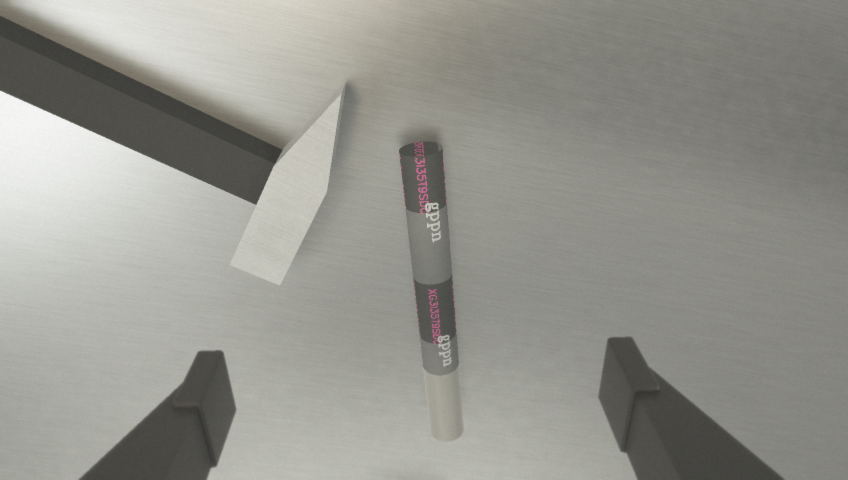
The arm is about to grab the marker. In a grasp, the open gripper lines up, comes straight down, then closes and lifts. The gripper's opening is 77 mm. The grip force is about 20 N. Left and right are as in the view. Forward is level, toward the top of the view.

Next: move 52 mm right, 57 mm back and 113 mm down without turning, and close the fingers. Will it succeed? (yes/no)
no

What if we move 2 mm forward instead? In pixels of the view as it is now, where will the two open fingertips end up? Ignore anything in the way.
[229, 374] and [602, 362]

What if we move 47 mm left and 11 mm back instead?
[17, 424] and [378, 412]

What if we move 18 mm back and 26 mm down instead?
[267, 366] and [562, 356]

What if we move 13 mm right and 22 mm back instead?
[304, 455] and [644, 443]

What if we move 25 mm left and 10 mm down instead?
[131, 351] and [479, 339]

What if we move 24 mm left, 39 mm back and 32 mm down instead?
[197, 411] and [467, 402]

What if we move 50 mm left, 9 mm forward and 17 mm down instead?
[17, 302] and [363, 291]

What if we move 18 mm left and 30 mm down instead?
[190, 300] and [496, 290]
